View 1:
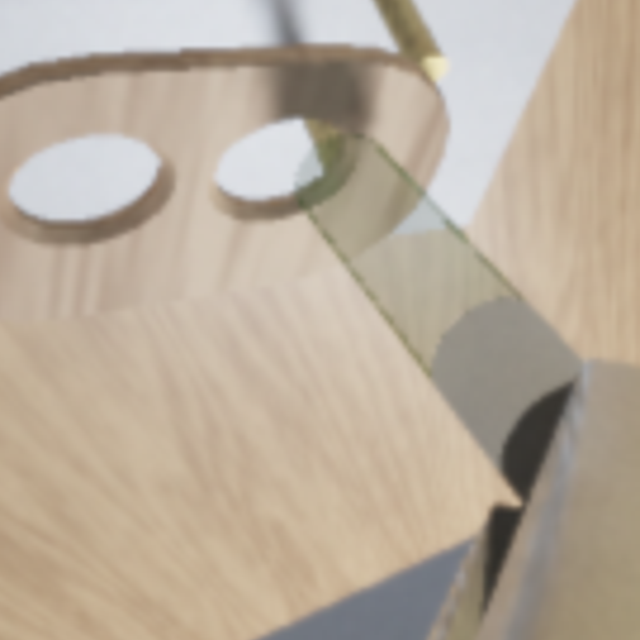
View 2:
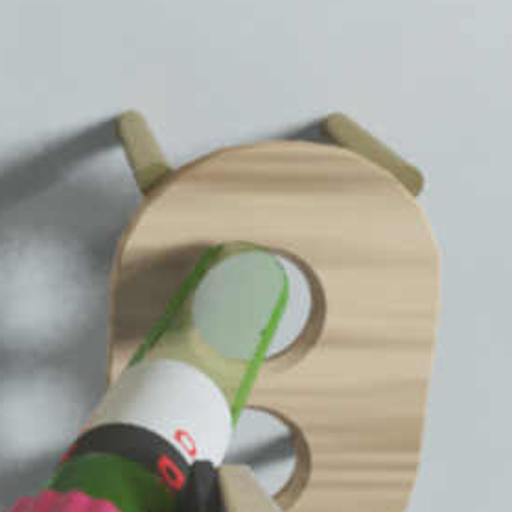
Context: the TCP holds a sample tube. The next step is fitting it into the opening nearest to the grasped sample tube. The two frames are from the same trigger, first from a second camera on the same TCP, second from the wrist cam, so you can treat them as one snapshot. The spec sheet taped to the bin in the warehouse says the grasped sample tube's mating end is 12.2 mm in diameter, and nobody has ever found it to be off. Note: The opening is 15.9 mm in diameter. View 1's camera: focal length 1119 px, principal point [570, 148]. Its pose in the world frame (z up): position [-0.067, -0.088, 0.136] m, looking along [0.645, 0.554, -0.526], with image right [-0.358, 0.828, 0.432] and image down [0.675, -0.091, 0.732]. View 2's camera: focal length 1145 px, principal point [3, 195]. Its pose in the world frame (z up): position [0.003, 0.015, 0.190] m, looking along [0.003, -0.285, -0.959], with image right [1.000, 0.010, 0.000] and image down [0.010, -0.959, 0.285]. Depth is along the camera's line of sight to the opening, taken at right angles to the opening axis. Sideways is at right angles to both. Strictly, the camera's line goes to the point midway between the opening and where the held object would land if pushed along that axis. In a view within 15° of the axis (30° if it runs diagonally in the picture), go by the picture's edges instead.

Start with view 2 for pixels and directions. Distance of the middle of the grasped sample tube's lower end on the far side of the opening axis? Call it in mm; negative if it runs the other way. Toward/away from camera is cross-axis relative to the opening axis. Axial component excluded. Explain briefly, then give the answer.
View 2: tip at [241, 284], opening at [254, 313]
View 1: tip at [340, 174], opening at [285, 172]
Let g be the gap along the axis, d the offset away from view 2's camera, and s the offset to the right in view 2
s ≈ 0.3 mm
In view 2 it looks -3.9 mm out along the axis: 0.43 g + 0.9 d = -3.9
In view 1 it looks 2.6 mm out along the axis: 0.8 g + 0.06 d + 0.6 s = 2.6
Solving: g = 3.5 mm, d = -6.0 mm
=> -6.0
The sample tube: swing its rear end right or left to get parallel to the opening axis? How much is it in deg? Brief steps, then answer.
Tip at [241, 284]
50 mm back along its center line: [134, 478]
If it were straight, that would be at [360, 498]
The difference has a component of 189.3 px left
At about 11.69 px/mm, that's 189.3 / 11.69 = 16.2 mm
Its rear end leans asin(16.2 / 50) = 19° that way, so its tip points right
=> right, 19°
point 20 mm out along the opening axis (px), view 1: [337, 305]
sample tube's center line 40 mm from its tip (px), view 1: [497, 362]
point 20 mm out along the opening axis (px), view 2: [291, 381]
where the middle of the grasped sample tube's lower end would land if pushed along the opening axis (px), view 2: [236, 274]
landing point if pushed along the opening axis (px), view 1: [330, 153]
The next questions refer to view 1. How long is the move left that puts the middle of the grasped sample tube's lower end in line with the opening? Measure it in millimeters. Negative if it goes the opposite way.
6.0
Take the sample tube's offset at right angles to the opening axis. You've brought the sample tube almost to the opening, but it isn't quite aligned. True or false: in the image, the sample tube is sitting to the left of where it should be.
False
